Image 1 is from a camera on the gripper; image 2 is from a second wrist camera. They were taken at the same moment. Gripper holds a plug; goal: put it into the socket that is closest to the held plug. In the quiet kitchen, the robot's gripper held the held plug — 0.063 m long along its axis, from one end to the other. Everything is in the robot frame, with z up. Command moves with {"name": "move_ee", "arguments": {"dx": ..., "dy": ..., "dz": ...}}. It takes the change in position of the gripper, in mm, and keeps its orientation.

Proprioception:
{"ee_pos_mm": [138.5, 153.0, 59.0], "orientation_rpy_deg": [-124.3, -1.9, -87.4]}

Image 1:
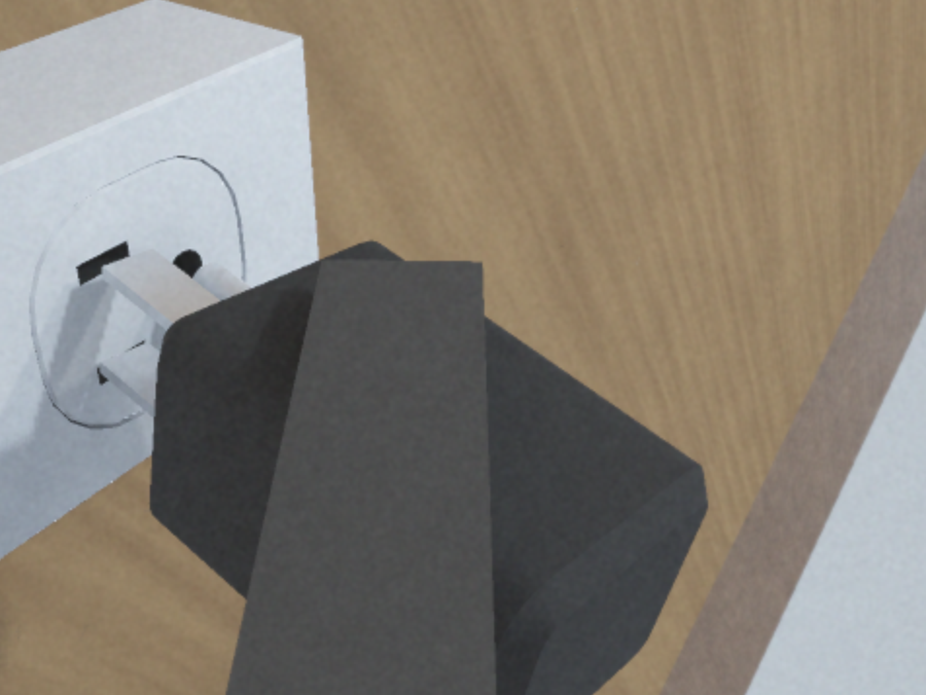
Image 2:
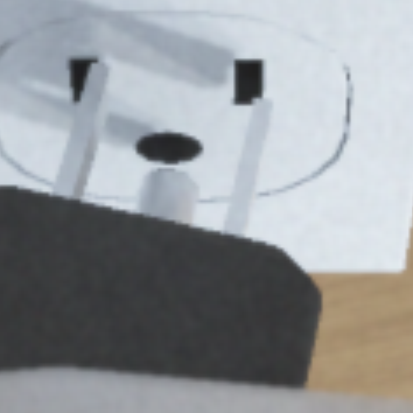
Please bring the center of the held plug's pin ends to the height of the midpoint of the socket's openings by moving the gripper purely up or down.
{"name": "move_ee", "arguments": {"dx": 0.0, "dy": 0.0, "dz": -2.4}}
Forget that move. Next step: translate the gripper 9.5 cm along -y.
{"name": "move_ee", "arguments": {"dx": 0.0, "dy": -95.0, "dz": 0.0}}
